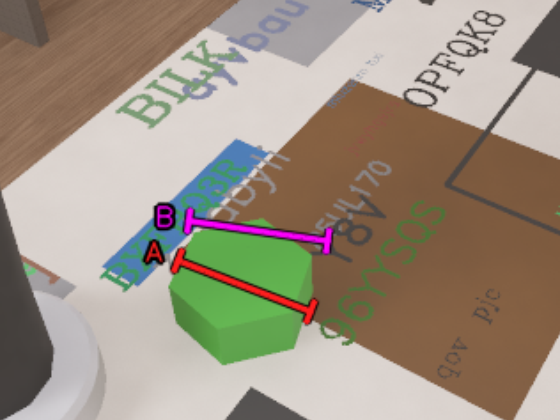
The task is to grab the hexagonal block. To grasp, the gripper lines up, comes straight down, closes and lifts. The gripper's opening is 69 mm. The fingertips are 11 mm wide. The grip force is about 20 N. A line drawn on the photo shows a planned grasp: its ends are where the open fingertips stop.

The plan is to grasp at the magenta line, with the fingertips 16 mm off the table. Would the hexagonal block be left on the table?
Yes.
